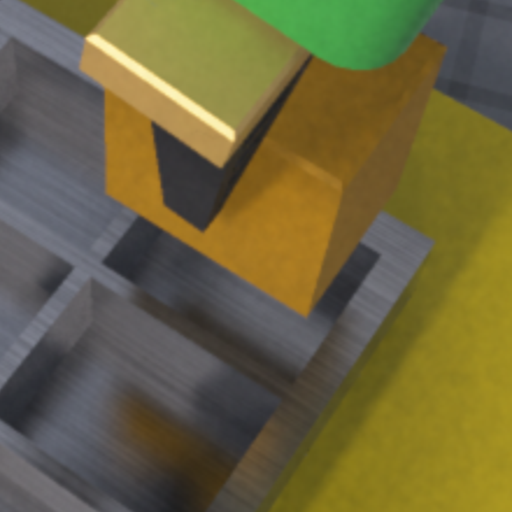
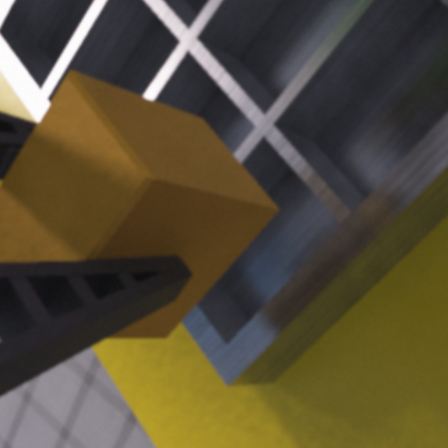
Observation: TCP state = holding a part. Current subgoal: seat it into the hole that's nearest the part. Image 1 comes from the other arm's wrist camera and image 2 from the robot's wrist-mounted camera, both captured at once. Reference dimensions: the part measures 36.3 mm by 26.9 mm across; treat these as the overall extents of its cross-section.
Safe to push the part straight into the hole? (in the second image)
Yes. It's lined up and straight, so push it straight in.
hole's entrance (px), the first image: (241, 259)
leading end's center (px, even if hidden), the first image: (251, 193)
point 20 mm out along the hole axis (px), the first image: (250, 202)
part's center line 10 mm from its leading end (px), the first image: (256, 161)
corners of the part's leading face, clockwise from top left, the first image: (203, 85), (388, 192), (303, 312), (114, 195)
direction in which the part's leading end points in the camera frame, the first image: [0.00, 0.49, 0.87]
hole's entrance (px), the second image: (244, 243)
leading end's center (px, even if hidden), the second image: (186, 232)
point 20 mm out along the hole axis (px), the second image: (193, 233)
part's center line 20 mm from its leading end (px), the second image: (123, 221)
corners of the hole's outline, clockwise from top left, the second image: (263, 135), (341, 224), (226, 345), (163, 259)
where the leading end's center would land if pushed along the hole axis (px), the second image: (245, 242)
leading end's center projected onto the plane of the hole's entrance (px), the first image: (240, 258)
